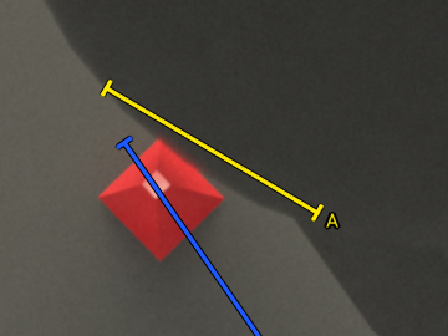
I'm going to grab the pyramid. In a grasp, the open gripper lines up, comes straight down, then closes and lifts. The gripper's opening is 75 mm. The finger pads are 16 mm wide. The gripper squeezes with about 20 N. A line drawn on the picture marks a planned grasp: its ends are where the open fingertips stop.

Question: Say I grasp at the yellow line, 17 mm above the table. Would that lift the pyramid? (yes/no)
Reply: no
